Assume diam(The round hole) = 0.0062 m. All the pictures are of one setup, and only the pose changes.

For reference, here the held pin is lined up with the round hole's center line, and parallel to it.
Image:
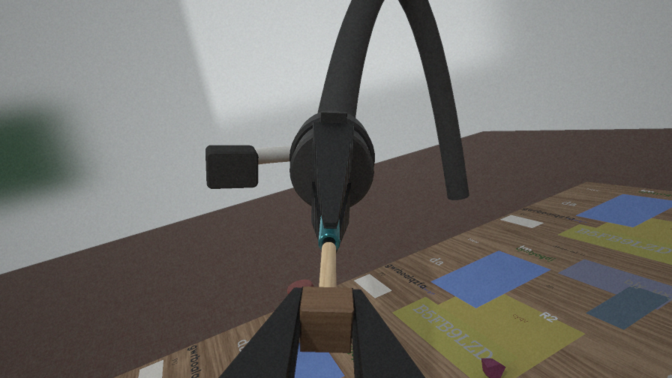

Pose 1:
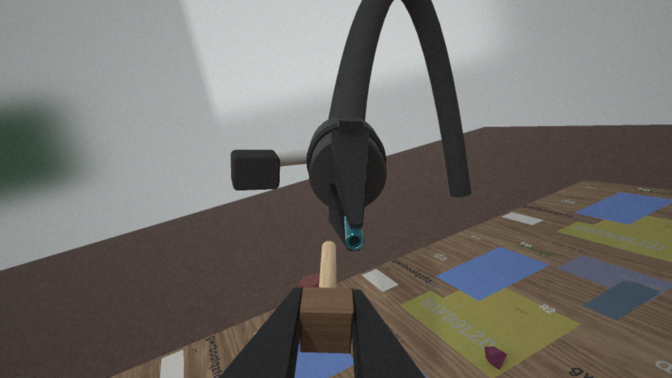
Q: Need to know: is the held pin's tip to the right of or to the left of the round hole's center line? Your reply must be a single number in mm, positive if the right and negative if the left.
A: -12.0

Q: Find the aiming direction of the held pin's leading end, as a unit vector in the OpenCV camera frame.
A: [0.00, -0.33, 0.95]

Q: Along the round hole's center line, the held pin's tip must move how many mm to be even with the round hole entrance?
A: 23.8 mm

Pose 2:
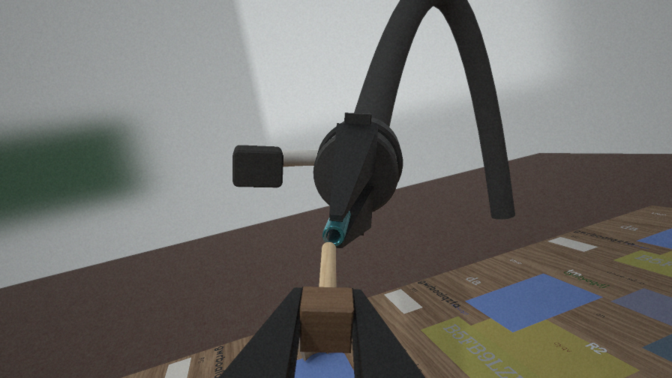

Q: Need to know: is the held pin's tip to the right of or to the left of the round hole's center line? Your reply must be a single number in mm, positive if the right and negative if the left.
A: -0.2

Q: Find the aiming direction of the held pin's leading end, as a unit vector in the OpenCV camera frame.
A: [0.00, -0.31, 0.95]

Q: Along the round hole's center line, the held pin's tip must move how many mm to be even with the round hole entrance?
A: 0.5 mm
